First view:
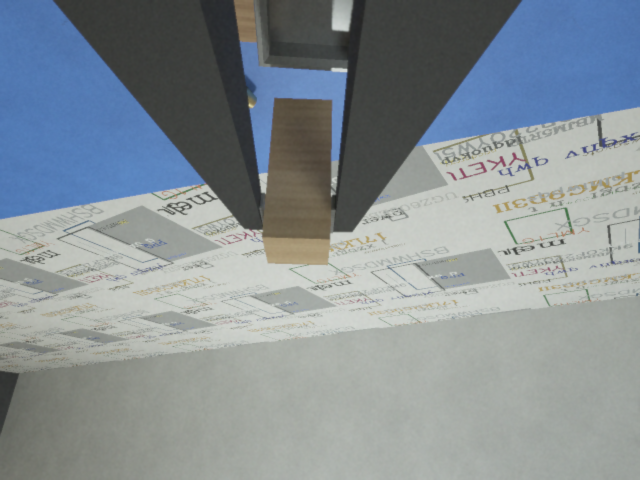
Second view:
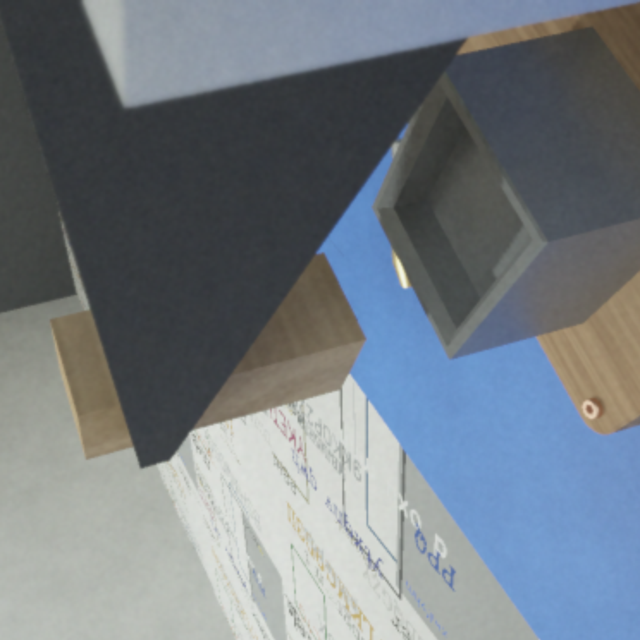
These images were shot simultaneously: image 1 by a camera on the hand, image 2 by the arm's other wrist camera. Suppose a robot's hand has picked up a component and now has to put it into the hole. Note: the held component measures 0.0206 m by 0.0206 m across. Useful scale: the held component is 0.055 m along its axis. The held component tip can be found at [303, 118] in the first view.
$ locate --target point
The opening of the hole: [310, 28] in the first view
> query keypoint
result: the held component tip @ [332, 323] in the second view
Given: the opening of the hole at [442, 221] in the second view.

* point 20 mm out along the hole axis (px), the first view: [308, 73]
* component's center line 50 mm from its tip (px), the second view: [92, 385]
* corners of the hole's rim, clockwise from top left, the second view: [436, 96], [519, 237], [446, 332], [383, 209]
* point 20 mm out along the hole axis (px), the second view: [332, 248]
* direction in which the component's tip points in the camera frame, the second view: [0.95, -0.26, 0.15]
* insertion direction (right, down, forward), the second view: [0.95, -0.26, 0.15]
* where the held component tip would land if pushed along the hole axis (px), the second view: [386, 309]
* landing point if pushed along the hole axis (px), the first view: [304, 94]
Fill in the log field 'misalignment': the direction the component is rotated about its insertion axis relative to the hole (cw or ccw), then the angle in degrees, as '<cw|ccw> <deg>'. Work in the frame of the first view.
ccw 2
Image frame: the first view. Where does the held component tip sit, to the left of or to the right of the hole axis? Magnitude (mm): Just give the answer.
left, 0.8 mm
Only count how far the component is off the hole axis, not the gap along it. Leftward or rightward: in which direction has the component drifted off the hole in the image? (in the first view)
Leftward
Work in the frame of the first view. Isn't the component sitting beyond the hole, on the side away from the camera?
Yes
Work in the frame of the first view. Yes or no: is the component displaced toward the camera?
No
